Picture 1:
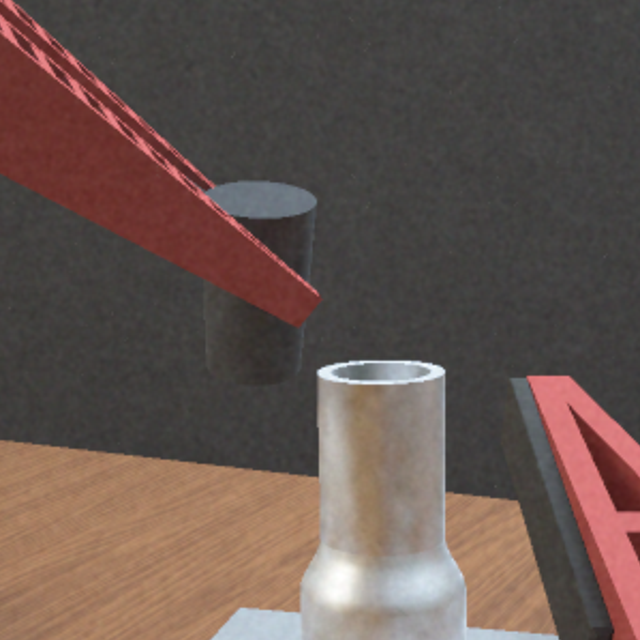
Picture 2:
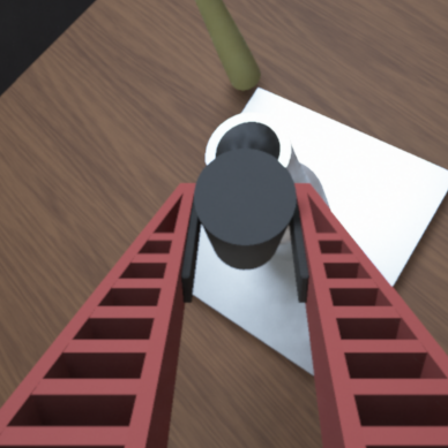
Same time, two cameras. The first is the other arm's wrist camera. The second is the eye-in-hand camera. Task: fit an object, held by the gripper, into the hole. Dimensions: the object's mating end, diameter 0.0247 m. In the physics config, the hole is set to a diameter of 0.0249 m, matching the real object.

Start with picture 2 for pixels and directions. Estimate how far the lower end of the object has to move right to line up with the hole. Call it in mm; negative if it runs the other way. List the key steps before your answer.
Tip at (245, 236), hole at (247, 151)
Gap along the axis ≈ 4.3 mm
Pushed straight in, it lands at (248, 239)
Its miss has a component of 0.9 px right
Scale that way ≈ 2.76 px/mm
Offset = 0.9 / 2.76 = 0.3 mm
Answer: -0.3

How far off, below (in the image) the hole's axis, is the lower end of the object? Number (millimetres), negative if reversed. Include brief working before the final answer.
Tip at (245, 236), hole at (247, 151)
Gap along the axis ≈ 4.3 mm
Pushed straight in, it lands at (248, 239)
Its miss has a component of 88.0 px toward the bottom of the picture
Scale that way ≈ 2.67 px/mm
Offset = 88.0 / 2.67 = 33.0 mm
Answer: 33.0

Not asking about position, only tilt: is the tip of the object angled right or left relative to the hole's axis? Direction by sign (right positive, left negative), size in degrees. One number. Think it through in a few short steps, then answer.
Tip at (245, 236)
30 mm back along its center line: (245, 209)
If it were straight, that would be at (216, 209)
The difference has a component of 27.3 px right
At about 3.46 px/mm, that's 27.3 / 3.46 = 7.9 mm
Its rear end leans asin(7.9 / 30) = 15° that way, so its tip points left
Answer: -15
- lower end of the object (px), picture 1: (253, 365)
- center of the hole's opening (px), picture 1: (380, 371)
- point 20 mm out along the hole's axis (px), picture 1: (380, 291)
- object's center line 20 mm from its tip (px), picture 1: (256, 288)
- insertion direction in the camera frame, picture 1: [0.03, 0.98, 0.22]
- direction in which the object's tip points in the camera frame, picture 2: [0.00, 0.32, 0.95]
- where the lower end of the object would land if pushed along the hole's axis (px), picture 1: (253, 382)

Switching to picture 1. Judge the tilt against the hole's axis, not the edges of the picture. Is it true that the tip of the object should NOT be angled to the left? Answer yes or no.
yes

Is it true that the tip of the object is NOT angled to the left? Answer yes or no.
no
